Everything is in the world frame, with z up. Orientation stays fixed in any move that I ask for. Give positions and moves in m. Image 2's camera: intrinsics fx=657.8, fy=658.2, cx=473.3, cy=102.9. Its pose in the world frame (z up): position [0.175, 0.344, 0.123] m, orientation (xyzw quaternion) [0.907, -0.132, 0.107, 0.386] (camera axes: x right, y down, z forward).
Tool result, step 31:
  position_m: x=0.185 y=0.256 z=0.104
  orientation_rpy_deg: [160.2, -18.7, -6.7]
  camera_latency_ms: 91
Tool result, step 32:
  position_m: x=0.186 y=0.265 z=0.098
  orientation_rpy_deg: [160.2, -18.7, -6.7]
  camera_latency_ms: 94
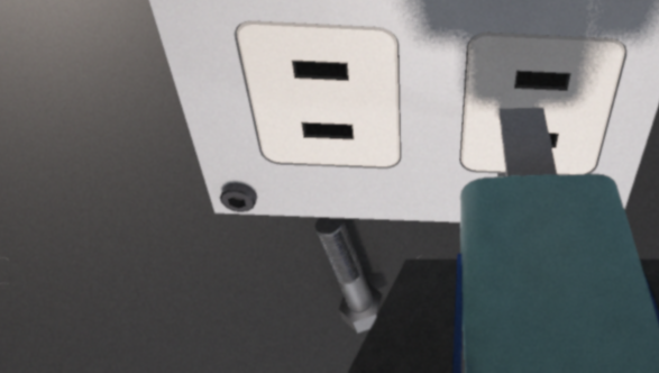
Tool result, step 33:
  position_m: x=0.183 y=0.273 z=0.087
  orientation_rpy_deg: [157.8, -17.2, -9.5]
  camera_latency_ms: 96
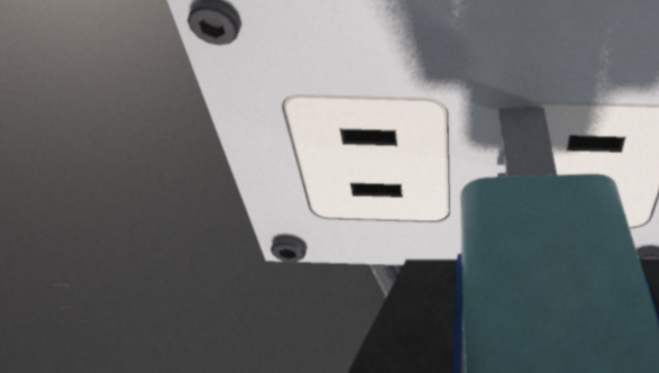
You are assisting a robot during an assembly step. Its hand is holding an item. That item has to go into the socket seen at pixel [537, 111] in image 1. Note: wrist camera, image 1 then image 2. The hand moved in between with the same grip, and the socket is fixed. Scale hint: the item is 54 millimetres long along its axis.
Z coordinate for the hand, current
0.087 m

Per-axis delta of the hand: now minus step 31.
x=-0.002 y=0.017 z=-0.017

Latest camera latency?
96 ms
